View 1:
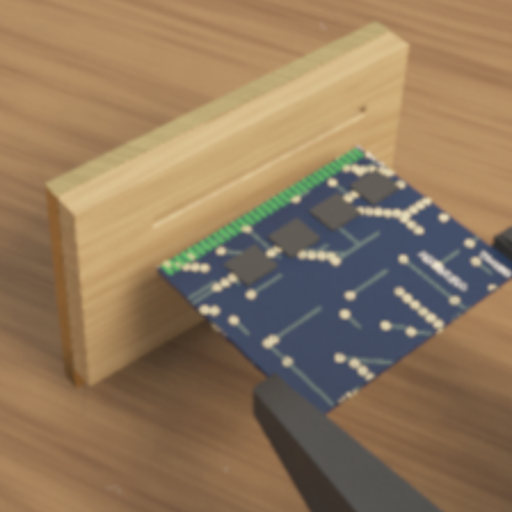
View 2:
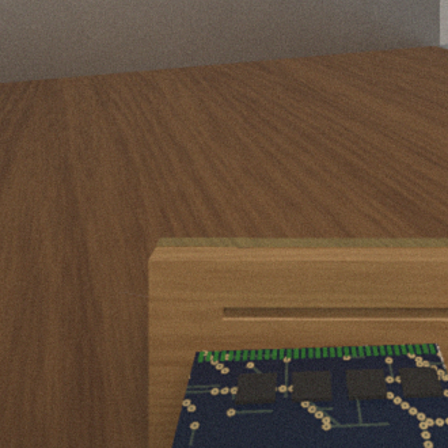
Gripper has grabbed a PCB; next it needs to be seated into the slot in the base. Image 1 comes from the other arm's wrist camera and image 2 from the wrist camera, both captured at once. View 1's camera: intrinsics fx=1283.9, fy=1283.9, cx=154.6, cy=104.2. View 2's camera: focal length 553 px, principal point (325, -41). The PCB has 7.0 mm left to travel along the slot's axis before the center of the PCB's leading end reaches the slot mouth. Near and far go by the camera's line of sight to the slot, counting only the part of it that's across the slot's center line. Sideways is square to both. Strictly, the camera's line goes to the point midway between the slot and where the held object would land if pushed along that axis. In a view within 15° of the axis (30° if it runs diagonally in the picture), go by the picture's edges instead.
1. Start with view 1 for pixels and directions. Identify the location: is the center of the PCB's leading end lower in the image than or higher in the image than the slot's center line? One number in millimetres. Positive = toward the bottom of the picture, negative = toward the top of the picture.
8.6
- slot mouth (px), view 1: (264, 163)
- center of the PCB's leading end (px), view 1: (261, 205)
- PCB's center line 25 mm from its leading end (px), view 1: (330, 264)
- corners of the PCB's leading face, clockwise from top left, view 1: (159, 264), (353, 147), (353, 151), (159, 269)
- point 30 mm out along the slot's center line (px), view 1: (343, 231)
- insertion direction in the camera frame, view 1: [-0.58, -0.52, 0.63]
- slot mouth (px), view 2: (340, 313)
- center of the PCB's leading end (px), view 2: (317, 349)
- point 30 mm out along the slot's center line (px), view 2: (344, 395)
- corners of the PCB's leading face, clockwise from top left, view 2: (200, 350), (432, 342), (432, 348), (200, 356)
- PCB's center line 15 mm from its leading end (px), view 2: (319, 393)
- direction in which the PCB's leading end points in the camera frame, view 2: [-0.05, -0.04, 1.00]
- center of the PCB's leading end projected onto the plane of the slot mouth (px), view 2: (318, 332)
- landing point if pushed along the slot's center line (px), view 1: (243, 189)
